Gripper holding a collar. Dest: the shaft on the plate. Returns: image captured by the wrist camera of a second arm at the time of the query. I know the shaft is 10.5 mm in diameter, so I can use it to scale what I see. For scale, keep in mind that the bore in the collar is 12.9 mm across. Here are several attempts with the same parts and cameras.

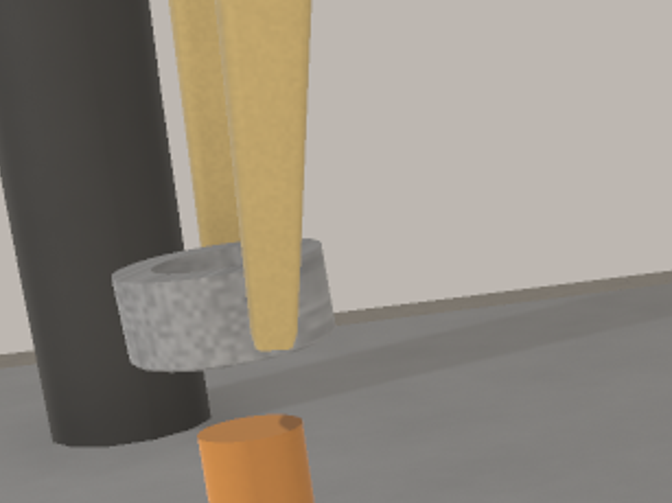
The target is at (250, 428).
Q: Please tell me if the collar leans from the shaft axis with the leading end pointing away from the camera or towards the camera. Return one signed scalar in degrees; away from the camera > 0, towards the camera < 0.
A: 2.1

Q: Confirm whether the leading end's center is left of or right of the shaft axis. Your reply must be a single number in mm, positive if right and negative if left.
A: 0

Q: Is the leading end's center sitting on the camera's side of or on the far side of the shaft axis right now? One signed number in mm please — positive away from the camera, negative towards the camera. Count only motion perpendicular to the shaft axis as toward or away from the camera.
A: 2
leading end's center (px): (234, 344)
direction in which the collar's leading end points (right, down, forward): [0.12, 0.94, 0.32]

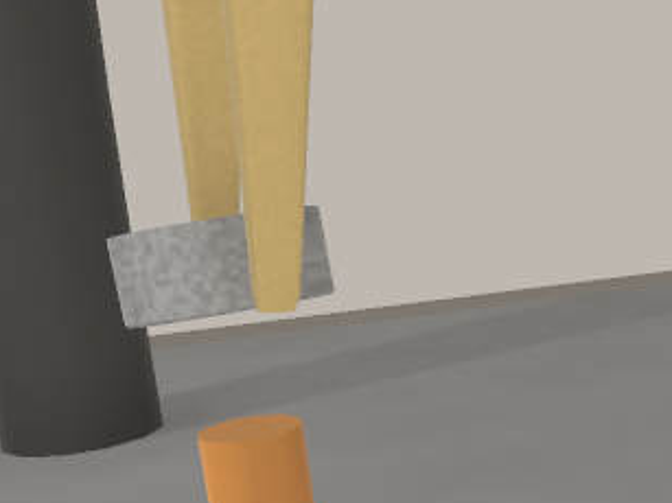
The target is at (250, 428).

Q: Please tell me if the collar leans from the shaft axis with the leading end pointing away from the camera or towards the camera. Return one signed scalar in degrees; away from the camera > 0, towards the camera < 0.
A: -7.0

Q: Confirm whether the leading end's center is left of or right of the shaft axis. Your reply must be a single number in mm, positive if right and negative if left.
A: 0

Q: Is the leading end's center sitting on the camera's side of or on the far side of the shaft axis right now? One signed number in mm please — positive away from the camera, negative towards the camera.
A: 0
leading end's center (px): (232, 310)
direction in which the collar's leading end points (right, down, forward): [0.16, 0.97, 0.17]

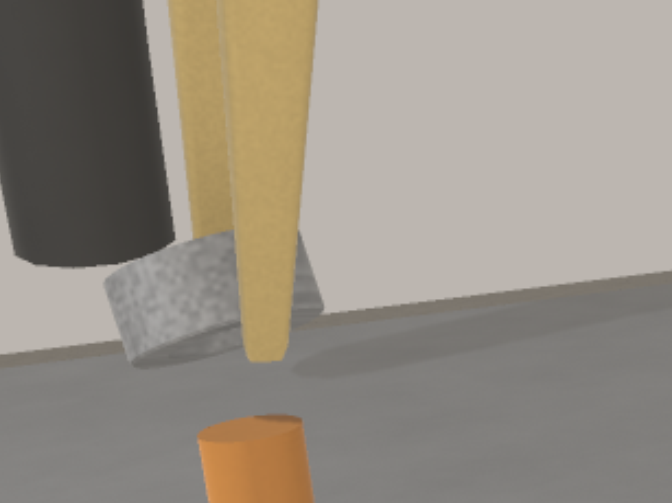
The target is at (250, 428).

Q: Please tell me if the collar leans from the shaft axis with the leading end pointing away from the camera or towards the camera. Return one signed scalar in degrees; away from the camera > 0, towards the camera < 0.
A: -17.3

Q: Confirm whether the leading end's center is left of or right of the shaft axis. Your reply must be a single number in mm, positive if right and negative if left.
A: -1

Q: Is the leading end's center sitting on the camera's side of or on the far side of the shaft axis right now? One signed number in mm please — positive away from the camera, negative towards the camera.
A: 5
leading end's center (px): (229, 338)
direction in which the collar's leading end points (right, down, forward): [0.31, 0.95, 0.02]

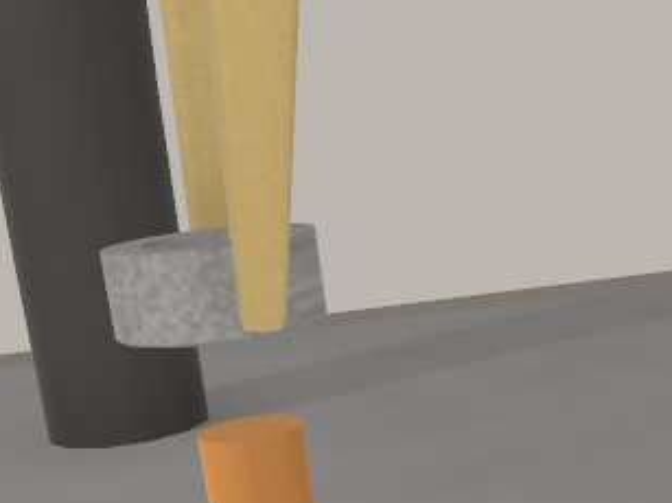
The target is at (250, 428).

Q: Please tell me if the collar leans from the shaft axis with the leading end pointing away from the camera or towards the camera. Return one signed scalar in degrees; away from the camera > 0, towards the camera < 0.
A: 0.0

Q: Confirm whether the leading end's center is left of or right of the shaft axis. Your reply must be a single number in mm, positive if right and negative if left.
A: -1

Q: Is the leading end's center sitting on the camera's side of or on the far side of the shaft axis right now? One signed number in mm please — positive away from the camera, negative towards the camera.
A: 0
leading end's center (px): (223, 326)
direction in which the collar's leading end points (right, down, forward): [0.09, 0.96, 0.28]

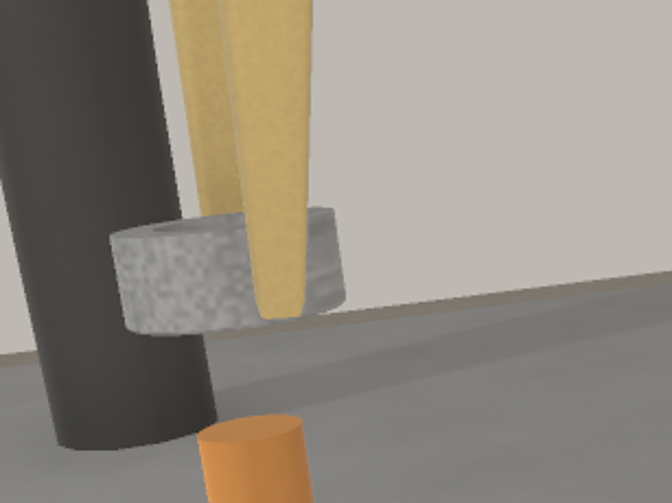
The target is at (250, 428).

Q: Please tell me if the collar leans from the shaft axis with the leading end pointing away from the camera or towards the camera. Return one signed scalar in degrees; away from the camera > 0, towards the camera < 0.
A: -0.6

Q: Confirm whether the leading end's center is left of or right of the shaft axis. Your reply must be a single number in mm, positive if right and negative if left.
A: 1

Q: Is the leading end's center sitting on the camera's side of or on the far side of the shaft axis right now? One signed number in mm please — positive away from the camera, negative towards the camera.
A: -6
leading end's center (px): (238, 314)
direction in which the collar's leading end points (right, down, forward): [0.10, 0.96, 0.27]

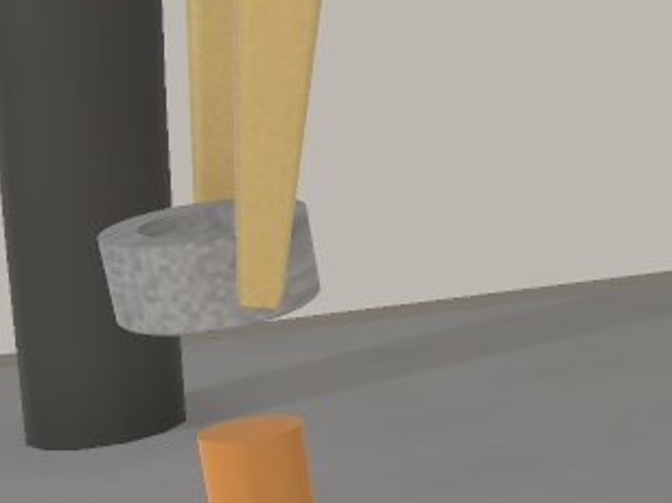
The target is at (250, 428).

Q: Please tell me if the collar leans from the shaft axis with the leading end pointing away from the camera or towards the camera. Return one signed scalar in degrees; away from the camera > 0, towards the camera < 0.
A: 6.1

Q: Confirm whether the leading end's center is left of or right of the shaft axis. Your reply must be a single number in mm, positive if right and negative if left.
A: -1

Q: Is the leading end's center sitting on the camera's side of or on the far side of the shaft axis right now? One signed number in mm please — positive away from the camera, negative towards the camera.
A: 5
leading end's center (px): (220, 304)
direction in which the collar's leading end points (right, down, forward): [0.10, 0.92, 0.39]

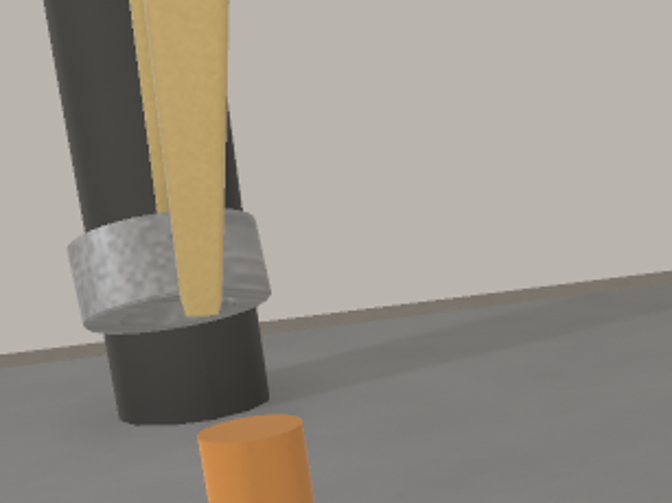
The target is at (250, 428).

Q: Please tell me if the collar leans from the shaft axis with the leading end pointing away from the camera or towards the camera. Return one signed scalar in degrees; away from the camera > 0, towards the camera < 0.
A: -18.4

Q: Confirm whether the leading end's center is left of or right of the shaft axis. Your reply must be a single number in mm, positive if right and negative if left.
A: -5

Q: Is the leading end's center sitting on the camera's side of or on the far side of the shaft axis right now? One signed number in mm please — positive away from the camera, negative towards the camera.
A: 18
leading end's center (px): (179, 312)
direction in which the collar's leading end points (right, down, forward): [0.22, 0.98, -0.02]

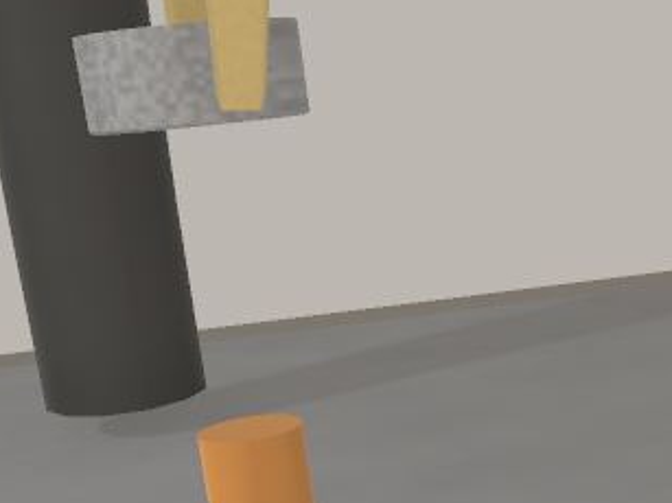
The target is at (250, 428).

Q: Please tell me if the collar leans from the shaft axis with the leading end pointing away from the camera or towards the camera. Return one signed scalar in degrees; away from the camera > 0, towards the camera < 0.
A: 0.0

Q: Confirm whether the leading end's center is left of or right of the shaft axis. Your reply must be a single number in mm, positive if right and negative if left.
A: 0

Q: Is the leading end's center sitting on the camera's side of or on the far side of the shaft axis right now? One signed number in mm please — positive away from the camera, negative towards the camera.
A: 0
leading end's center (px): (201, 124)
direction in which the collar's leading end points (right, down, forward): [0.09, 0.96, 0.28]
